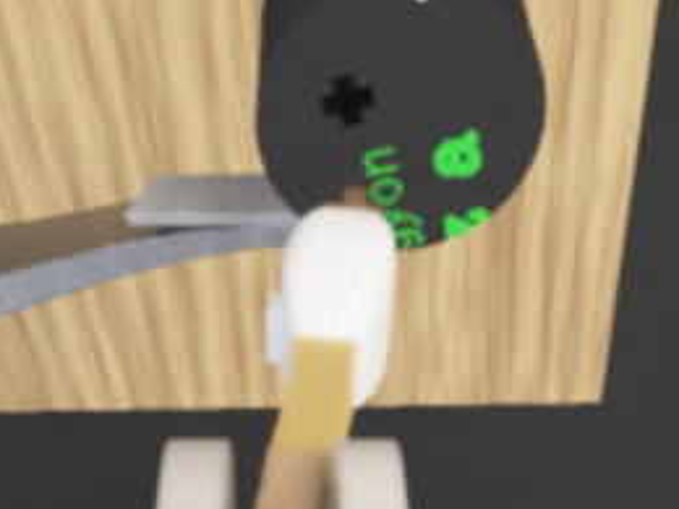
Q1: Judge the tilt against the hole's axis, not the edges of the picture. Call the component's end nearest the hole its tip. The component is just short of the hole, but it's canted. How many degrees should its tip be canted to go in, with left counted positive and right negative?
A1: +8°

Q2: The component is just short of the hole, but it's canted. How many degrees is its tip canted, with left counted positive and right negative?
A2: -8°

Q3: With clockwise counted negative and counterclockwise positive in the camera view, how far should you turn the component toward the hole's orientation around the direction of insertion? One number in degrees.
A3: +14°

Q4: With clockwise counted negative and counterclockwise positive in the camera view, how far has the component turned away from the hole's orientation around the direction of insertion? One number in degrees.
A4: -14°

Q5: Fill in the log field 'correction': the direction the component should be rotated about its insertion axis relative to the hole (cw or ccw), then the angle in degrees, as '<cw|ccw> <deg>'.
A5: ccw 14

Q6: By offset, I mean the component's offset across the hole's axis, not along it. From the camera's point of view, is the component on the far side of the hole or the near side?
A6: The far side
